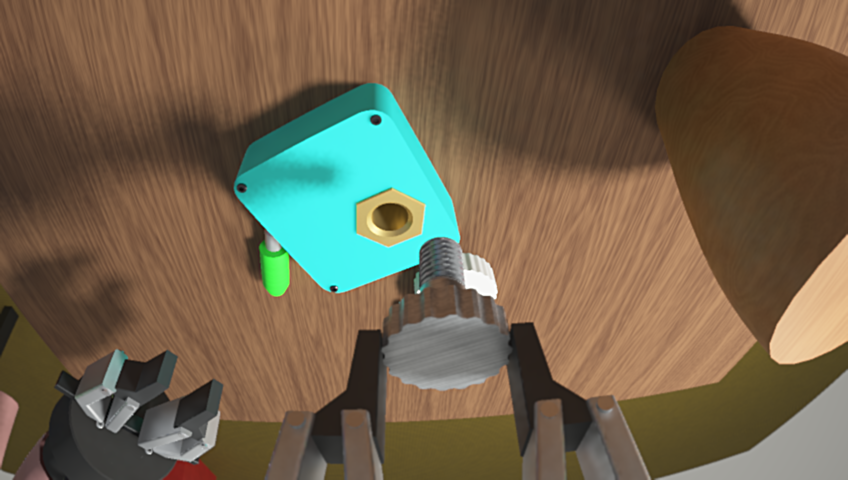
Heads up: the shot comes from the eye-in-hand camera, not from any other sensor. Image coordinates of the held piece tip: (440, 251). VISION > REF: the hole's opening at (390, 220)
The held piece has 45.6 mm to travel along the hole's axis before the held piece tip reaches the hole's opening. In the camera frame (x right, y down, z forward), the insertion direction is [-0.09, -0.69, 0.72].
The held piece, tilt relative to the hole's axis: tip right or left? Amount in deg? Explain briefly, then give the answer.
Tip at (440, 251)
30 mm back along its center line: (444, 316)
If it were straight, that would be at (450, 319)
The difference has a component of 6.1 px left
At about 3.18 px/mm, that's 6.1 / 3.18 = 1.9 mm
Its rear end leans asin(1.9 / 30) = 4° that way, so its tip points right
Answer: Right, 4°
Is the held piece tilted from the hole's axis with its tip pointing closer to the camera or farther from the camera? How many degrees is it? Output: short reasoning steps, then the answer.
Tip at (440, 251)
30 mm back along its center line: (444, 316)
If it were straight, that would be at (450, 319)
The difference has a component of 3.2 px closer to the camera
At about 1.88 px/mm, that's 3.2 / 1.88 = 1.7 mm
Its rear end leans asin(1.7 / 30) = 3° that way, so its tip points farther from the camera
Answer: Farther, 3°
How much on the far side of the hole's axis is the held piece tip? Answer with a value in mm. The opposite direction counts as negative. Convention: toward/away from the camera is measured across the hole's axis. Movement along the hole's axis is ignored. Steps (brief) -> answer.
Tip at (440, 251), hole at (390, 220)
Gap along the axis ≈ 45.6 mm
Pushed straight in, it lands at (427, 176)
Its miss has a component of 39.3 px closer to the camera
Scale that way ≈ 1.74 px/mm
Offset = 39.3 / 1.74 = 22.6 mm
Answer: -22.6
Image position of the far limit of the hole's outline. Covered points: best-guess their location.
(391, 233)
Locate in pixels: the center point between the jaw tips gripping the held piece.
(446, 346)
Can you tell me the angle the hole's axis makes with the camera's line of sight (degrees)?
41°
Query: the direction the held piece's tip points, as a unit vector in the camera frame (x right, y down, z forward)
[-0.02, -0.65, 0.76]
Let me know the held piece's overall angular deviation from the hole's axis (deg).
5°
